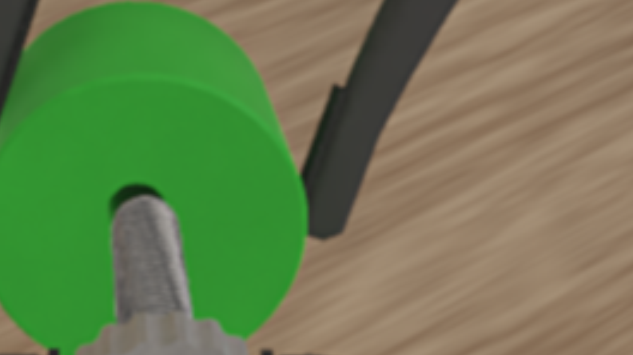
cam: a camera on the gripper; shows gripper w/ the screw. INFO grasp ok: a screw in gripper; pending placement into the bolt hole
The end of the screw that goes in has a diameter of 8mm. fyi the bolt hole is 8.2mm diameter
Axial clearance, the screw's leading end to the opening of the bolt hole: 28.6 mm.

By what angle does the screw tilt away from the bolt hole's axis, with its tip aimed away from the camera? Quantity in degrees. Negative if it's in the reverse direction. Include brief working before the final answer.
Tip at (144, 226)
20 mm back along its center line: (153, 305)
If it were straight, that would be at (153, 305)
The difference has a component of 0.0 px away from the camera
At about 8.56 px/mm, that's 0.0 / 8.56 = 0.0 mm
Its rear end leans asin(0.0 / 20) = 0° that way
So: 0
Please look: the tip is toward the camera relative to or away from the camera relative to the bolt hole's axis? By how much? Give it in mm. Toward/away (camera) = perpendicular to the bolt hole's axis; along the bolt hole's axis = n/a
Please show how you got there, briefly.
Tip at (144, 226), bolt hole at (136, 210)
Gap along the axis ≈ 28.6 mm
Pushed straight in, it lands at (135, 140)
Its miss has a component of 70.0 px toward the camera
Scale that way ≈ 6.76 px/mm
Offset = 70.0 / 6.76 = 10.4 mm
So: toward, 10.4 mm
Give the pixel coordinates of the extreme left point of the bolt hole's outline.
(107, 213)
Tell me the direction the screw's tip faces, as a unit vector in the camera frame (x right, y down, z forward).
[-0.01, -0.44, 0.90]
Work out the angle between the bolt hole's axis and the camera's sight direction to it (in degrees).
24°
